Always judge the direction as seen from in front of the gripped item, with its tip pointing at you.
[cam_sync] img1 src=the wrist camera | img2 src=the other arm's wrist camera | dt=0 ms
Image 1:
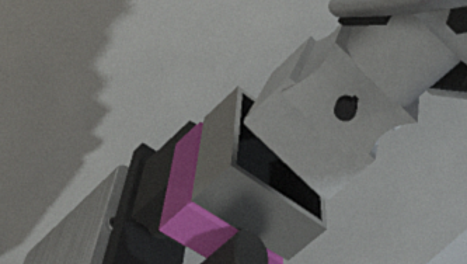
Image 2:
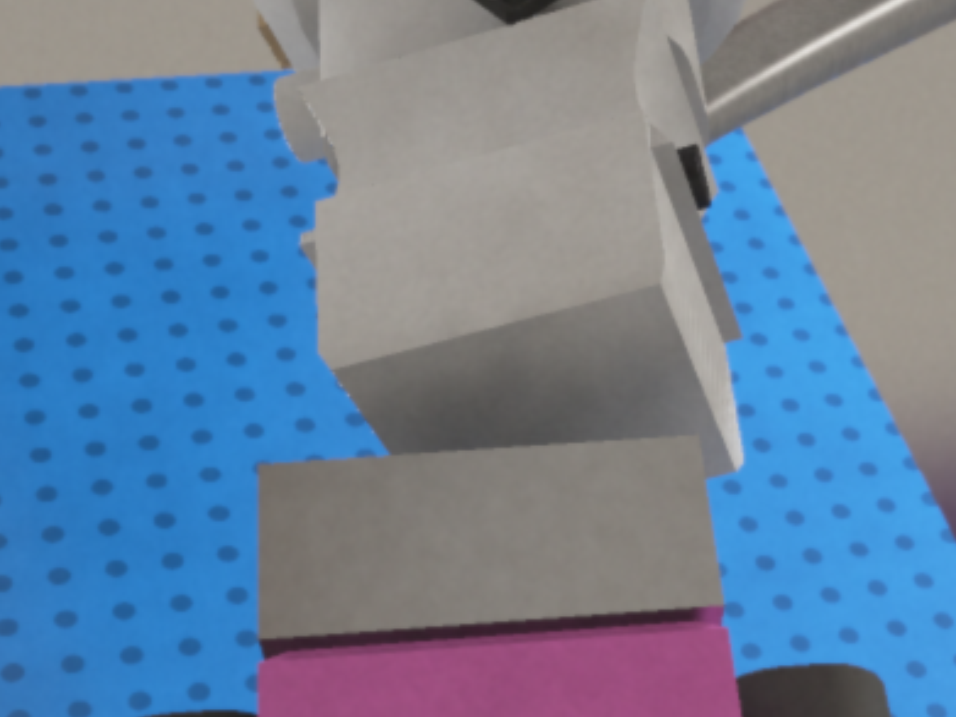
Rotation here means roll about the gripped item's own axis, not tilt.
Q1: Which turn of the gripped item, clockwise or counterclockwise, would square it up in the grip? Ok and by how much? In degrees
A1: Clockwise, 17.0°
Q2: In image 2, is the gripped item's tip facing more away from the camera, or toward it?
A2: Toward
